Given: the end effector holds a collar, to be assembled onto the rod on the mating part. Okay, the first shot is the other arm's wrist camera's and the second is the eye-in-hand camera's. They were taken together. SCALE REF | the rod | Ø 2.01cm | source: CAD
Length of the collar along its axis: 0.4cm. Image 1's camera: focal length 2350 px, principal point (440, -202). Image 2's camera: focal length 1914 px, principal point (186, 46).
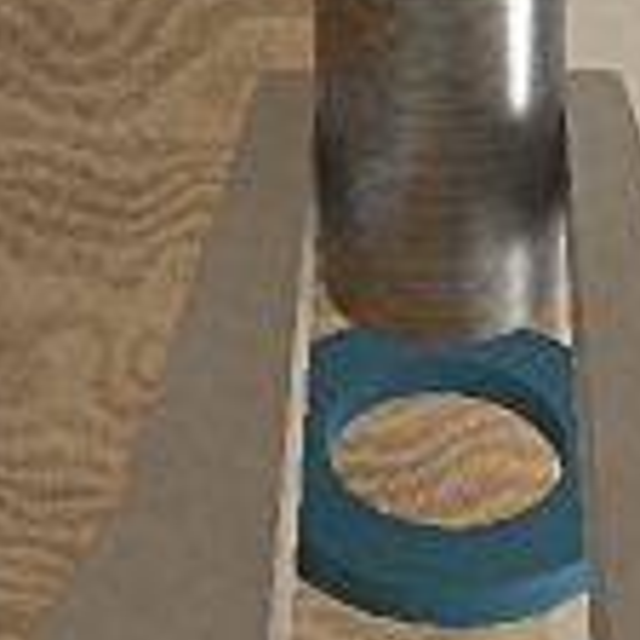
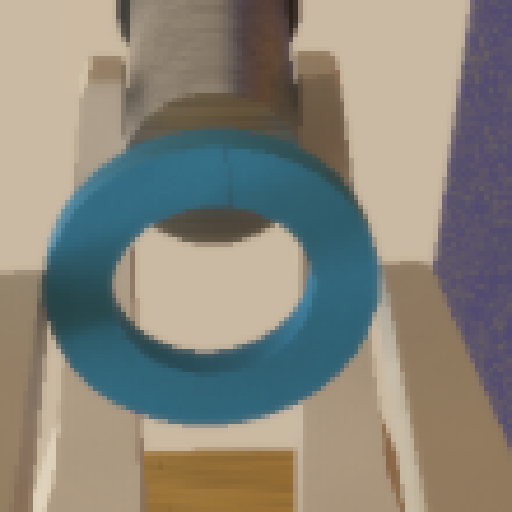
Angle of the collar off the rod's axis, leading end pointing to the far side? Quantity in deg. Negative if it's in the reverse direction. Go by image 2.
1
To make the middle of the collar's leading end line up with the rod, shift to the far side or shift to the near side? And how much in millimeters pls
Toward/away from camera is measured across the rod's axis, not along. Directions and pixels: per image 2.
near side, 1.8 mm
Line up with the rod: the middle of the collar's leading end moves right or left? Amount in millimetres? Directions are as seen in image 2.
right, 0.6 mm
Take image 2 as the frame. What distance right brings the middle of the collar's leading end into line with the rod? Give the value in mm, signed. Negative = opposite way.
0.6
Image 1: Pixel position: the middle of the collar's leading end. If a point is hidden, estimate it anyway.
(446, 438)
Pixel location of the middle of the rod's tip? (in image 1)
(439, 268)
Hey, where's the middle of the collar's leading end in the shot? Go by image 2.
(210, 269)
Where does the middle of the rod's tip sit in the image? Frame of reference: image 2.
(213, 170)
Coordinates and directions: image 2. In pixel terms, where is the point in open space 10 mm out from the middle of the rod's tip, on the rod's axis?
(214, 221)
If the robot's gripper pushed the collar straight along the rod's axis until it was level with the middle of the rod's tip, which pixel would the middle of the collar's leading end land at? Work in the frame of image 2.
(208, 184)
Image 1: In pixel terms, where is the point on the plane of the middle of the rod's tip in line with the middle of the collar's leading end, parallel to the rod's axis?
(446, 281)
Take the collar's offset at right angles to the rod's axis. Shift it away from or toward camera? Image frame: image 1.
Away
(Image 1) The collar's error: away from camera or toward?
Toward the camera.
